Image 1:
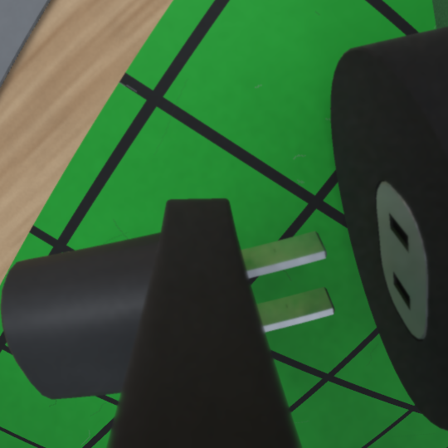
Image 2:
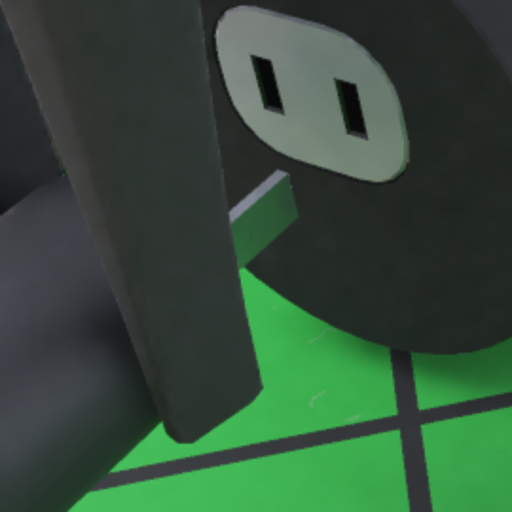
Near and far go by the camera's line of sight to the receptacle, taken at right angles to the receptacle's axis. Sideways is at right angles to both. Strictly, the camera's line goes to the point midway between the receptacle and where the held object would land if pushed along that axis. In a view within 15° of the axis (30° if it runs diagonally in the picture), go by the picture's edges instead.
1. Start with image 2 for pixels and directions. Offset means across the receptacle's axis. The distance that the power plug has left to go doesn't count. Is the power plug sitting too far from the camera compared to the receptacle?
Yes
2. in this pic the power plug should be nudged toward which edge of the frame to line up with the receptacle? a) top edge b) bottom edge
a
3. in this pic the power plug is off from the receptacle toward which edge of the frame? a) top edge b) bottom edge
b
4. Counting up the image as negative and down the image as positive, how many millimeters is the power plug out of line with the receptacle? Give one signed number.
+2 mm
